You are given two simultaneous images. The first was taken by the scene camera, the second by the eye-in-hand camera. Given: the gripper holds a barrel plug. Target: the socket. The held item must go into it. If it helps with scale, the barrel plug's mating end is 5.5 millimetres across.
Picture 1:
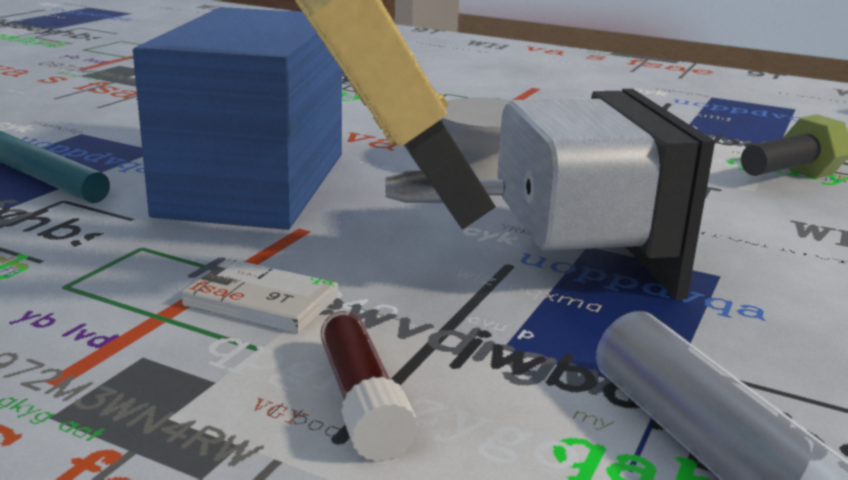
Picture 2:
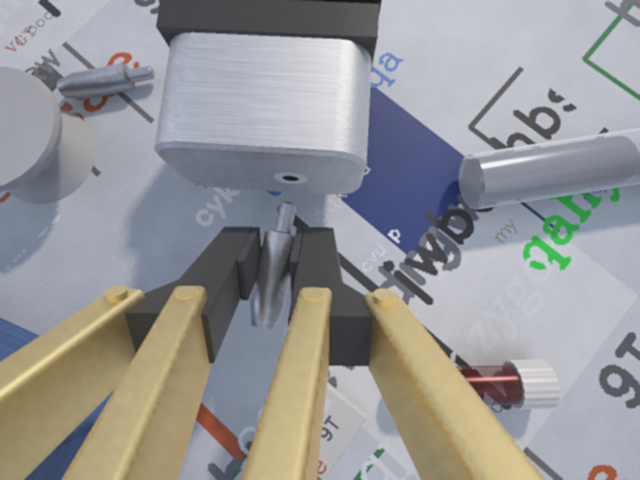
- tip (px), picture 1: (504, 187)
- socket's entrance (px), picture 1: (528, 186)
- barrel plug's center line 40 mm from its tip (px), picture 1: (387, 186)
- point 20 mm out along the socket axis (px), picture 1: (472, 188)
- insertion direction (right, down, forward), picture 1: [0.98, -0.04, 0.18]
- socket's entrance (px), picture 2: (290, 178)
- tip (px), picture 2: (288, 203)
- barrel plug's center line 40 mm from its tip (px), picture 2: (262, 324)
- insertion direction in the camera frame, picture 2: [0.07, -0.98, 0.16]
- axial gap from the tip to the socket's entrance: 9 mm
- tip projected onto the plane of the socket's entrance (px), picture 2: (290, 178)
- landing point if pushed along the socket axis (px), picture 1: (528, 186)

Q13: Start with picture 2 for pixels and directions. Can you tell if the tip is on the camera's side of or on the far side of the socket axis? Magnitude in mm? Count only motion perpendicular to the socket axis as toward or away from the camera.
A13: 0 mm

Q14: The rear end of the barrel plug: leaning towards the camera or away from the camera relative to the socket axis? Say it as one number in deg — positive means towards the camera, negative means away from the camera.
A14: -1.1

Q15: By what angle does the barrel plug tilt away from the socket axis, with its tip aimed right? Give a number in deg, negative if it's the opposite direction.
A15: 6.8

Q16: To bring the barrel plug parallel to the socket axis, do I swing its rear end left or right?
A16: right

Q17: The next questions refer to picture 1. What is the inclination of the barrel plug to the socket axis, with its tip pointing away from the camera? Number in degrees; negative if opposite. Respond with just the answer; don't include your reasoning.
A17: -6.5

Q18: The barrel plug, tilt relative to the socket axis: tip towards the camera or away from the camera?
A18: towards
